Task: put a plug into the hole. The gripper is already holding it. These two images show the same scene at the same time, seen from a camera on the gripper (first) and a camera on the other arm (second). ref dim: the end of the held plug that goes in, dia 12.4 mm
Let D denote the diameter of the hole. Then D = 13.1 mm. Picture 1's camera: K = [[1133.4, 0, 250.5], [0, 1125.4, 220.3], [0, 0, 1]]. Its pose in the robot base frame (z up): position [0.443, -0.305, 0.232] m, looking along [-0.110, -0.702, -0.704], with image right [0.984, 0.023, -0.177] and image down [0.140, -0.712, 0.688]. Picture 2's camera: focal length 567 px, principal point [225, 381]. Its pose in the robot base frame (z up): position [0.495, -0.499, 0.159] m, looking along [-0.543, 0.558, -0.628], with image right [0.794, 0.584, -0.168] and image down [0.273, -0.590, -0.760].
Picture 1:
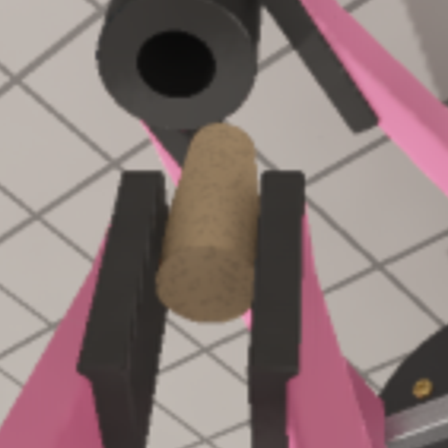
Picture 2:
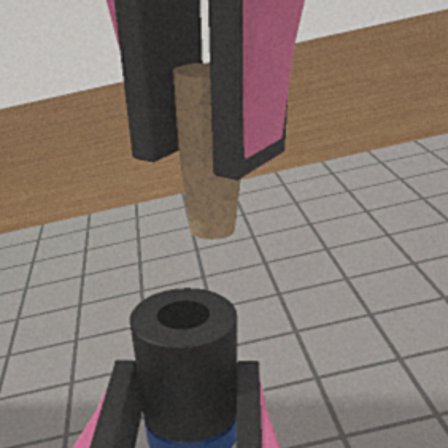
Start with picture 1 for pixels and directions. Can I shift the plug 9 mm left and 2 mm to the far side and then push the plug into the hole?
Yes. It's already straight, so go ahead.
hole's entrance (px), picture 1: [176, 65]
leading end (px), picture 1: [222, 150]
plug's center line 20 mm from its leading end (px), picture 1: [213, 235]
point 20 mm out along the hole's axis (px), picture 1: [162, 134]
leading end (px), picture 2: [212, 229]
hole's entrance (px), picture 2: [183, 314]
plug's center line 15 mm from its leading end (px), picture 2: [211, 157]
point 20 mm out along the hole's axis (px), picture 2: [177, 238]
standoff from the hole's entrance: 24 mm
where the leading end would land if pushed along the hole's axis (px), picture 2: [215, 325]
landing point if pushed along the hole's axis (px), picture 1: [233, 63]
